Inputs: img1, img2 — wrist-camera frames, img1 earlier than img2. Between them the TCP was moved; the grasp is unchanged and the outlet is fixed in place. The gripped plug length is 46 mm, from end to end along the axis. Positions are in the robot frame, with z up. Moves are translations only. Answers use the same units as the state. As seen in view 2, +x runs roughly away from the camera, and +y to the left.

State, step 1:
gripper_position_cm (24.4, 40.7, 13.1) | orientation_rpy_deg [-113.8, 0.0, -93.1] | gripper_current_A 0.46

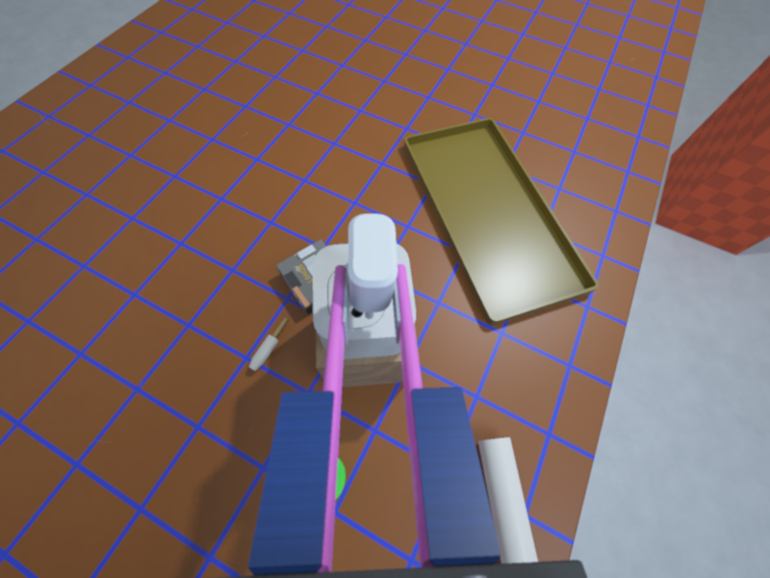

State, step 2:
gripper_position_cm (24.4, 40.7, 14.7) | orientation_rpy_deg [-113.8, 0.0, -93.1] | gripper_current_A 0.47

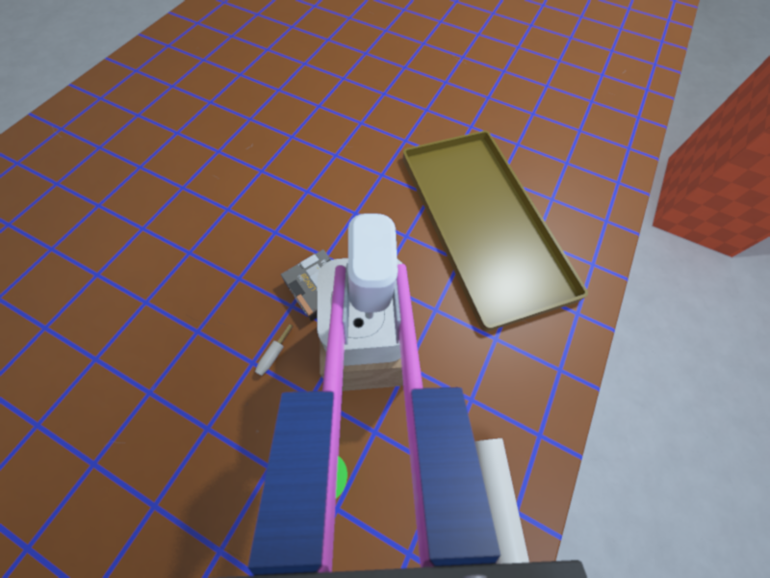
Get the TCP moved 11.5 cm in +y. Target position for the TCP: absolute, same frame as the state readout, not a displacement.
(24.4, 52.2, 14.7)
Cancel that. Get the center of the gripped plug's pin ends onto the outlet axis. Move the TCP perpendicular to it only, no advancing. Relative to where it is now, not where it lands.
(0.5, 0.6, 0.0)
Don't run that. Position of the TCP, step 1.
(24.4, 40.7, 13.1)
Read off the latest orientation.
[-113.8, 0.0, -93.1]
